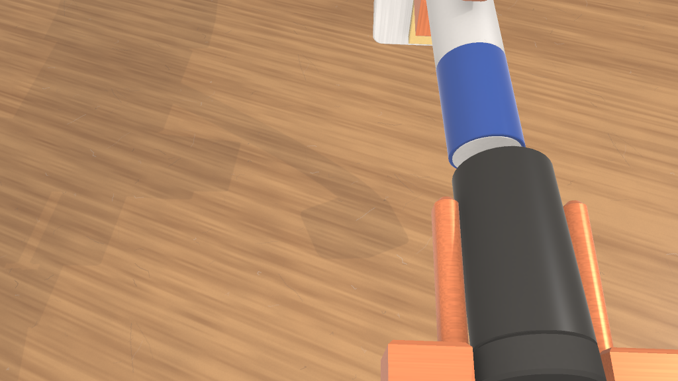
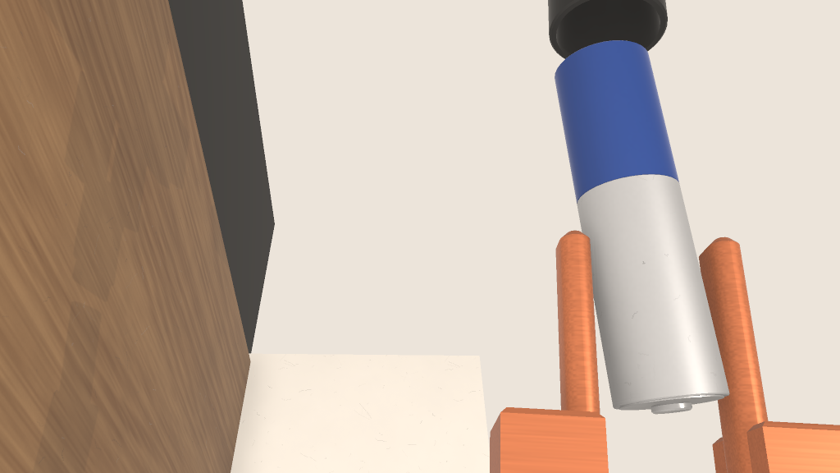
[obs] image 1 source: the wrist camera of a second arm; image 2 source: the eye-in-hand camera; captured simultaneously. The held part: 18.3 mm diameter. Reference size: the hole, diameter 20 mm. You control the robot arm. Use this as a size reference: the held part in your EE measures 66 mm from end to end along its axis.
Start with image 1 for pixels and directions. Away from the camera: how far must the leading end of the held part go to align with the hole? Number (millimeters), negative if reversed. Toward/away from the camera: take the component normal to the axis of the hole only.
-0.3
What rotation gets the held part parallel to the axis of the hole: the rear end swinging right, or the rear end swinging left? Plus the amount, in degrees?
0.7 degrees right
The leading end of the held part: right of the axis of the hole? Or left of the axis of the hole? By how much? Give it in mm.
2.5 mm left
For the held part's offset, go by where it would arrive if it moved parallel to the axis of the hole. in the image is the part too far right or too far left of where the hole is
too far left
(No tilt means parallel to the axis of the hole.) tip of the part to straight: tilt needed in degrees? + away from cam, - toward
-8.5°
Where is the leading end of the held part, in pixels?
(486, 155)
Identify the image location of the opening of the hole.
(501, 176)
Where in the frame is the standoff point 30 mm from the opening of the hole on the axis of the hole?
(485, 85)
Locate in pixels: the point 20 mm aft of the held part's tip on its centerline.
(474, 89)
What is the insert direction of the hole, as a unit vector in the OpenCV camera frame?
[-0.03, 0.82, -0.58]
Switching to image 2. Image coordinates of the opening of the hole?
(607, 31)
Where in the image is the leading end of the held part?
(600, 67)
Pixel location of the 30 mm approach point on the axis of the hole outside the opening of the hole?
(616, 163)
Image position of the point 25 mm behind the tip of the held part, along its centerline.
(624, 182)
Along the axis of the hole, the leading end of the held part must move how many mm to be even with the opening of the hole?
7.0 mm
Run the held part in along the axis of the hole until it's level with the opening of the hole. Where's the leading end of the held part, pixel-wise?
(598, 39)
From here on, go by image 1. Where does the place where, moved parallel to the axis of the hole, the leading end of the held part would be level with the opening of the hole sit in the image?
(490, 178)
